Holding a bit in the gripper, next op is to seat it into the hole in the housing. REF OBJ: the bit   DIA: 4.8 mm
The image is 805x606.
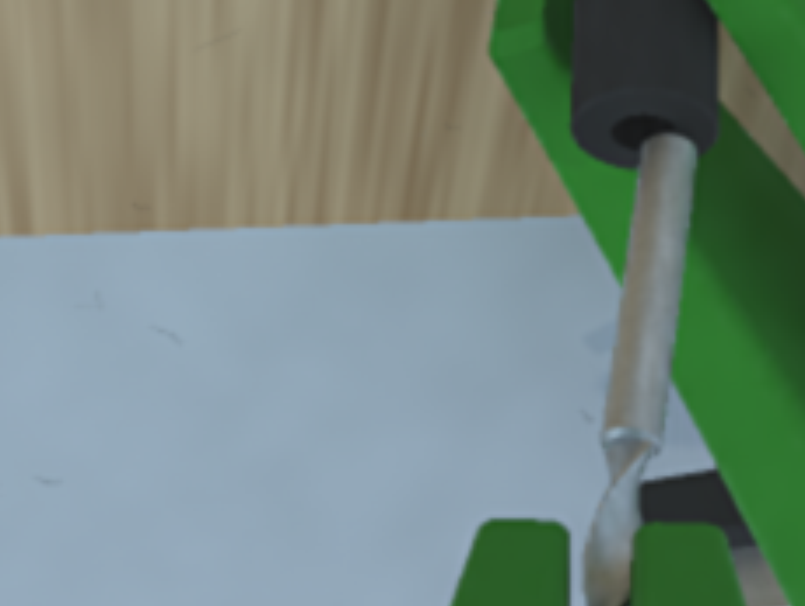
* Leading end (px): [670, 148]
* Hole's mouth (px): [644, 133]
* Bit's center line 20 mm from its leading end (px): [644, 339]
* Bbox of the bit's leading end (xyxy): [648, 133, 692, 162]
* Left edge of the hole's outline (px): [611, 132]
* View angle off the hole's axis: 57 deg
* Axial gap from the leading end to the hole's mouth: 2 mm
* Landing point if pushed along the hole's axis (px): [670, 130]
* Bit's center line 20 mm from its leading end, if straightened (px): [669, 356]

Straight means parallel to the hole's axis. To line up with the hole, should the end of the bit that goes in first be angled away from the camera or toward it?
toward

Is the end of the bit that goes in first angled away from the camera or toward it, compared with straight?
away

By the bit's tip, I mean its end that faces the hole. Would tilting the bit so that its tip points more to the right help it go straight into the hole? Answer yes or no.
no

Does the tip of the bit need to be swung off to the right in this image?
No.

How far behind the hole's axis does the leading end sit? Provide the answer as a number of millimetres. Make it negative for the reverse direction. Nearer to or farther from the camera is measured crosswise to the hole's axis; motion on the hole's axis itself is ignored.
0
